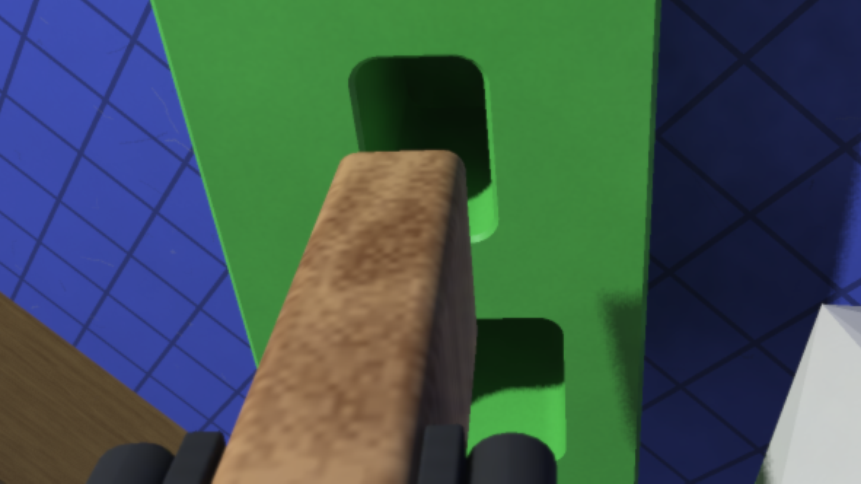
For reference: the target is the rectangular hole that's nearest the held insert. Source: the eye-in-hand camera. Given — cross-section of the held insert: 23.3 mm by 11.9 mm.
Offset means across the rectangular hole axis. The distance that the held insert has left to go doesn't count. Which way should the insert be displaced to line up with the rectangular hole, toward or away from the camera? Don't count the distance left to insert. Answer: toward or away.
away
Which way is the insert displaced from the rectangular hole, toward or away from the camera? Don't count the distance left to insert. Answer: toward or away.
toward
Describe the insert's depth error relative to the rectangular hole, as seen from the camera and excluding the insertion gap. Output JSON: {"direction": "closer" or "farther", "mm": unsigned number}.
{"direction": "closer", "mm": 1.2}
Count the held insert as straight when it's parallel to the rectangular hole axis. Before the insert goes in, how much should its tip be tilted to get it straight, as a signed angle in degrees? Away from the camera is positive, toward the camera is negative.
-7°
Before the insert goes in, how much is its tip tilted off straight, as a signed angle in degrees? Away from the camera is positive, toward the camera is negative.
+7°
